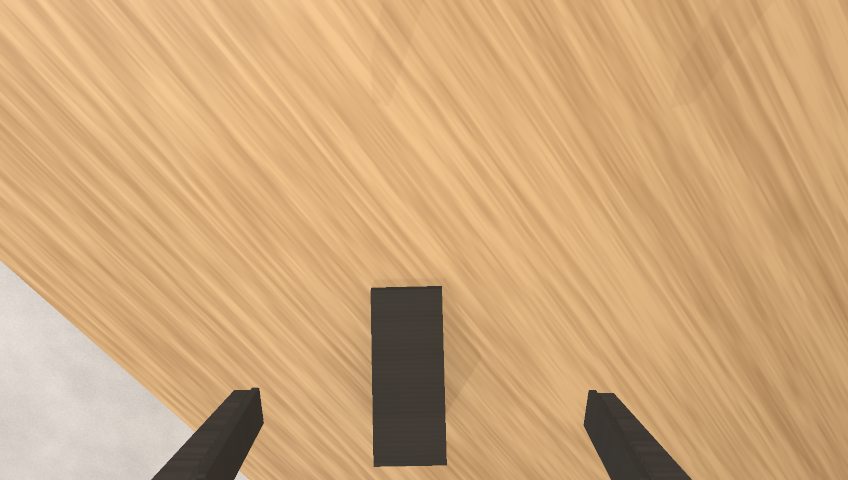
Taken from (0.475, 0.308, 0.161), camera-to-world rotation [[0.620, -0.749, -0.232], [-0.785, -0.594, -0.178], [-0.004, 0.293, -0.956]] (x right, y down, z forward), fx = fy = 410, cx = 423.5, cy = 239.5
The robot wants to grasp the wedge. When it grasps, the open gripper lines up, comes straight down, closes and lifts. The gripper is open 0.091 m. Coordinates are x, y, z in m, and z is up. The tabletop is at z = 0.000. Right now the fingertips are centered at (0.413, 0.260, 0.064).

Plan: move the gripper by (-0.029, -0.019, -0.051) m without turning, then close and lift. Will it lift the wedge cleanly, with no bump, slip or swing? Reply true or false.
true

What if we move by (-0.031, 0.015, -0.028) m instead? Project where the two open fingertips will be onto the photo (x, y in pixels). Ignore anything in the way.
(209, 386) and (463, 388)

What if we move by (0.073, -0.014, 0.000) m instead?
(466, 242) and (835, 244)
